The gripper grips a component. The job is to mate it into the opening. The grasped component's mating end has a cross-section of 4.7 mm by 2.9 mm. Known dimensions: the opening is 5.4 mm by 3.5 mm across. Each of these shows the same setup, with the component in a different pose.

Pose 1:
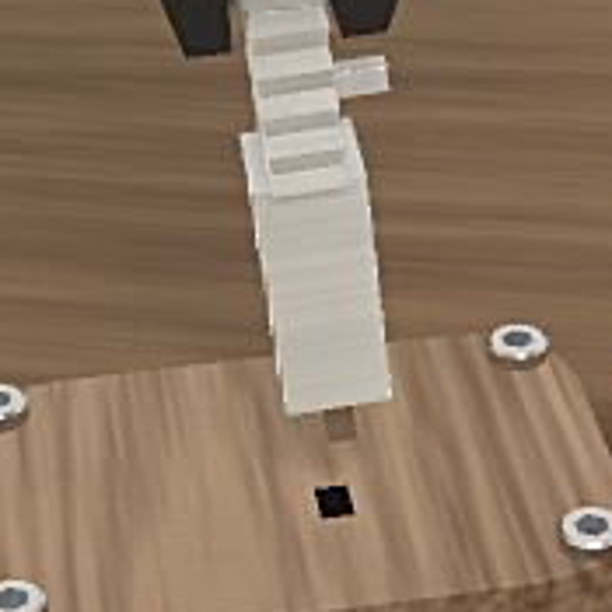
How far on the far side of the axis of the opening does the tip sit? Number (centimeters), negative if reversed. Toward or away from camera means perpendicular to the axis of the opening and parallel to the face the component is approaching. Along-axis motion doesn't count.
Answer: -0.18

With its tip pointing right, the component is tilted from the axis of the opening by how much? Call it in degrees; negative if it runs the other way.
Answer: 4
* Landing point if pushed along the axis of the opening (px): (344, 511)

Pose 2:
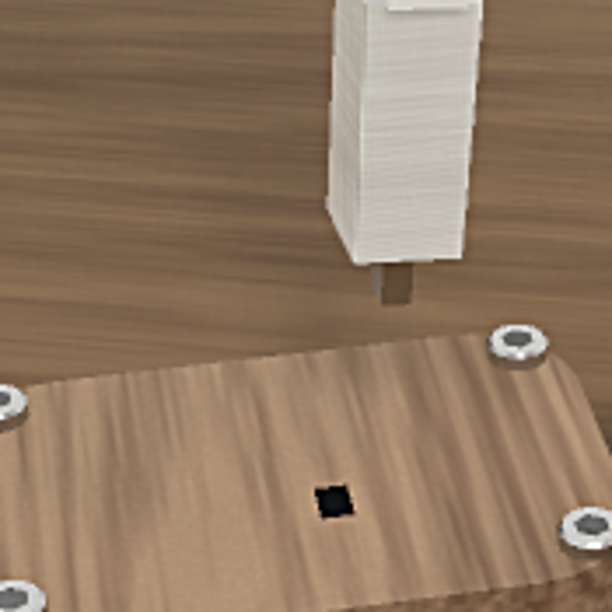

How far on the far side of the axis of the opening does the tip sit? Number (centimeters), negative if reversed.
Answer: -0.18

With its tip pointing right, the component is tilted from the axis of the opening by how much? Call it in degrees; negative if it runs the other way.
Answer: -5
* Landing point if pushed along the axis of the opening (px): (397, 509)

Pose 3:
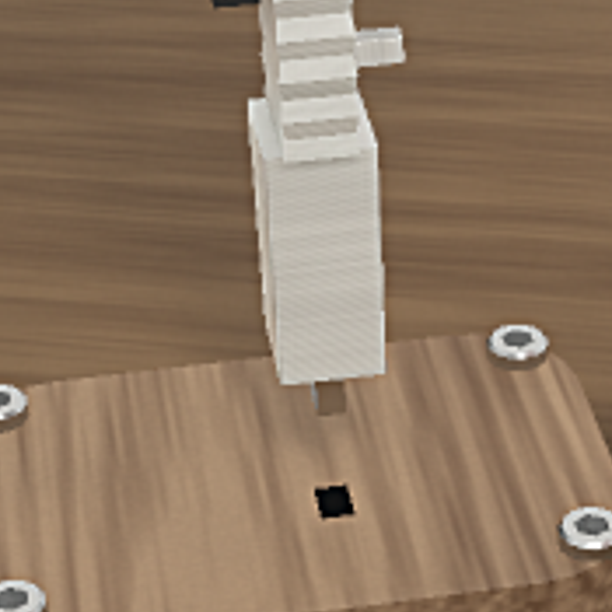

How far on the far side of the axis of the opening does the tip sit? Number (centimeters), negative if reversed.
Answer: 0.00

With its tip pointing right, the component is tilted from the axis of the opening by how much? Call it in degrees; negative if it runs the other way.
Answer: 0
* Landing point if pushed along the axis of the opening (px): (334, 501)

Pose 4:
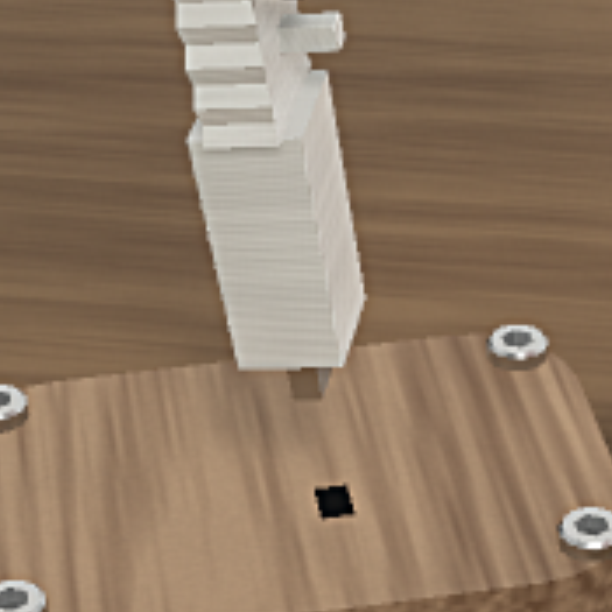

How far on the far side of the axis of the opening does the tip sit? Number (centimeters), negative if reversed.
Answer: -0.38

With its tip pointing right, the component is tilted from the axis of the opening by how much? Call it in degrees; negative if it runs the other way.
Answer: 6
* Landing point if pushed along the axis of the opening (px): (322, 524)

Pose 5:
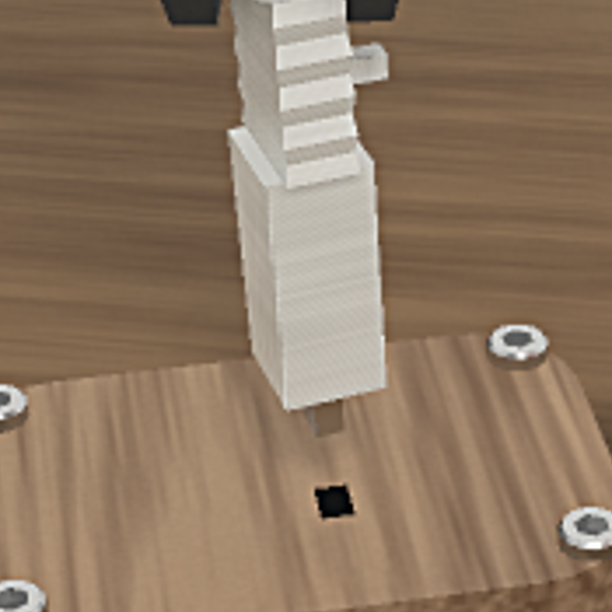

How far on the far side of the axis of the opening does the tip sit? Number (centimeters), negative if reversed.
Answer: -0.11

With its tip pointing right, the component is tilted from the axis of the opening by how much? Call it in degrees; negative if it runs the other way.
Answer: 1
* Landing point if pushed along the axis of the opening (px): (328, 508)

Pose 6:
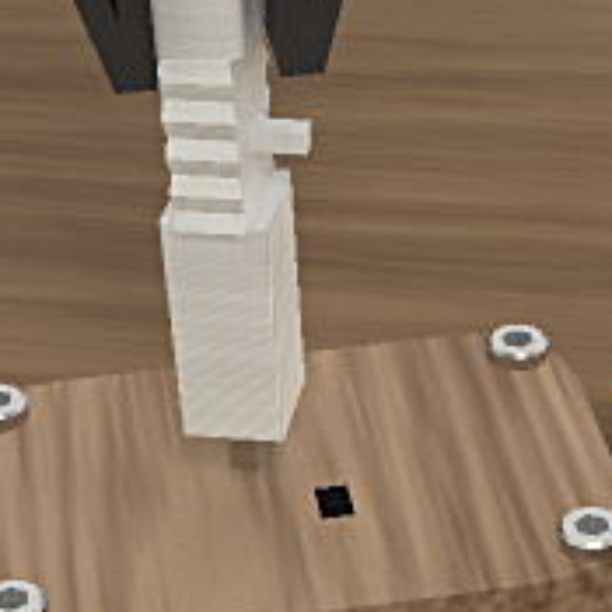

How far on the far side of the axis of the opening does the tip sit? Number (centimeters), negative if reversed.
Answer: 0.47

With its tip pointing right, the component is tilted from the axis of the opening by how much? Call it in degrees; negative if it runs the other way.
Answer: 0
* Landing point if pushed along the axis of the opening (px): (252, 480)

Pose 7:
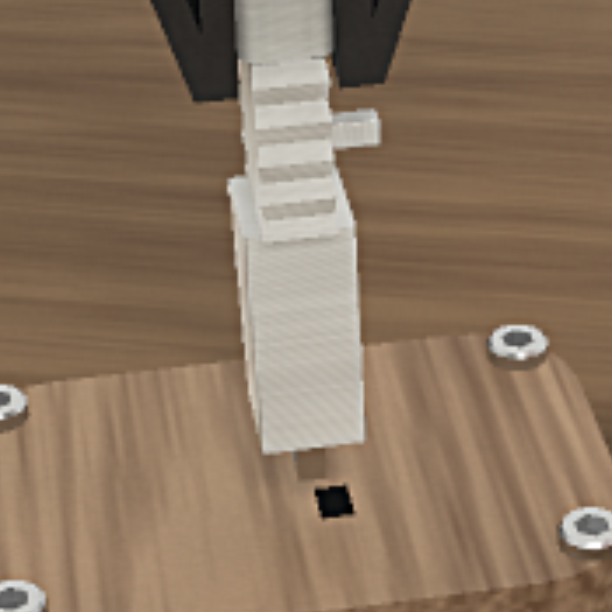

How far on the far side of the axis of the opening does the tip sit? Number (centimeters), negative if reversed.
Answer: -0.06

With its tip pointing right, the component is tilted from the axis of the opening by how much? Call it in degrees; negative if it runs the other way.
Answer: 0
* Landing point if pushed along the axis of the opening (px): (312, 506)

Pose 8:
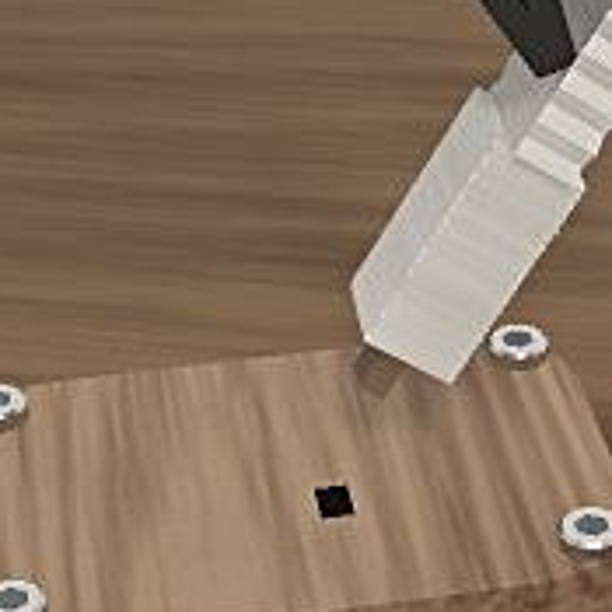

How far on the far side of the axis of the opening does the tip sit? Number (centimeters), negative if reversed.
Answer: 0.33

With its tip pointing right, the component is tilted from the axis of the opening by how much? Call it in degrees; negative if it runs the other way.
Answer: -34
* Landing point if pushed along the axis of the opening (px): (372, 481)
